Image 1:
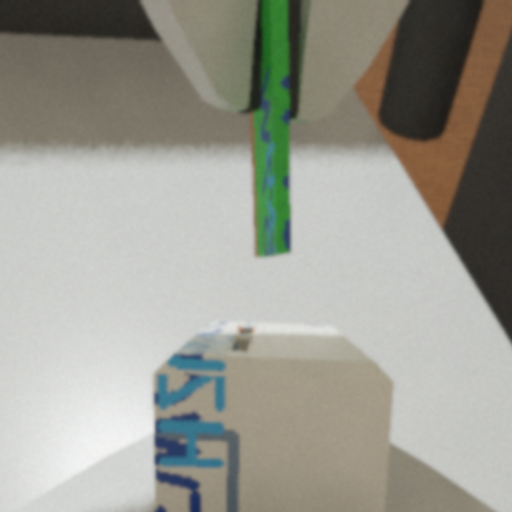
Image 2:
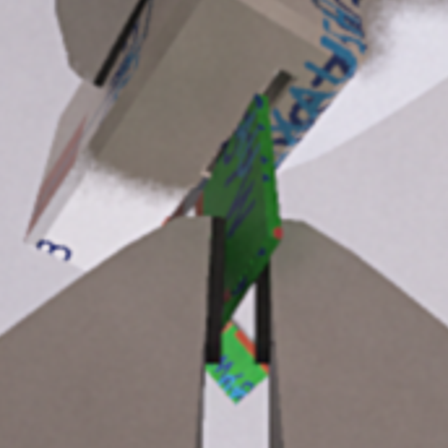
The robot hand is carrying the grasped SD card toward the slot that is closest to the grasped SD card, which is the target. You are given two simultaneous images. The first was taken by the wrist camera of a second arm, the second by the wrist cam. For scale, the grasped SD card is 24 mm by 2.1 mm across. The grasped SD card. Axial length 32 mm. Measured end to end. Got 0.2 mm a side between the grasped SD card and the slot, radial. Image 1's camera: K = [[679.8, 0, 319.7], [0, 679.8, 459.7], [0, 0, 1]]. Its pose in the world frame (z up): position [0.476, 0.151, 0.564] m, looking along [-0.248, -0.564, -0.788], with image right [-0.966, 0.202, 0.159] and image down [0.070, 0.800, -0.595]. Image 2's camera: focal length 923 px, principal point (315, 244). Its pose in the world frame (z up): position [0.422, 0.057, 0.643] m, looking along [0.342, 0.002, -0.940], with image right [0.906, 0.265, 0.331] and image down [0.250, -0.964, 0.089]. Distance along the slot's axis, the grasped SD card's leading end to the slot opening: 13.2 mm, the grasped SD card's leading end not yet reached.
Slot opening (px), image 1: (240, 342)
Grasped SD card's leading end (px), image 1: (271, 255)
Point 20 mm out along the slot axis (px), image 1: (243, 207)
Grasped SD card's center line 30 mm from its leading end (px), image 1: (265, 29)
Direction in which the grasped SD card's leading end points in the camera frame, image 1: [0.01, 0.96, 0.26]
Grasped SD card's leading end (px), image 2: (229, 153)
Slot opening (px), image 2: (247, 127)
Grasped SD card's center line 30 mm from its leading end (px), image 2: (235, 288)
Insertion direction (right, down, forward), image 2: [-0.05, -0.65, 0.76]
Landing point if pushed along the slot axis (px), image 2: (230, 108)
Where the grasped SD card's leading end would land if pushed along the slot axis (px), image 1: (268, 344)
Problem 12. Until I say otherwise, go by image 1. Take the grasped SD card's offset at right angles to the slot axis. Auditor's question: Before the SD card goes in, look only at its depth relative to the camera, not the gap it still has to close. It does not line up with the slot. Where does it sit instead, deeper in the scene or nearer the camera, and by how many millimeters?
Nearer the camera, 1.8 mm
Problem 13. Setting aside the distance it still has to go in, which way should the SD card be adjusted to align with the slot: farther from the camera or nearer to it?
Farther
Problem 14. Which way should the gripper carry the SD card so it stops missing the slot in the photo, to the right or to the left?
It should carry it to the left.
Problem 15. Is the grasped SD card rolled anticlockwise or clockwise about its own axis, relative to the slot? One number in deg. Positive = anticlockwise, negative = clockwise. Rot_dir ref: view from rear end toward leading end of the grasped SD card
+8
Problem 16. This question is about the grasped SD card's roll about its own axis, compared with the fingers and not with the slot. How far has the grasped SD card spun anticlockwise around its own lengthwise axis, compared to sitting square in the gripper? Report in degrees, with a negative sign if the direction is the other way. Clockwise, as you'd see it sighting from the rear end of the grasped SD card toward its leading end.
-23
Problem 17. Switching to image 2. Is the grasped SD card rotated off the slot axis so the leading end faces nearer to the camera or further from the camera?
Nearer
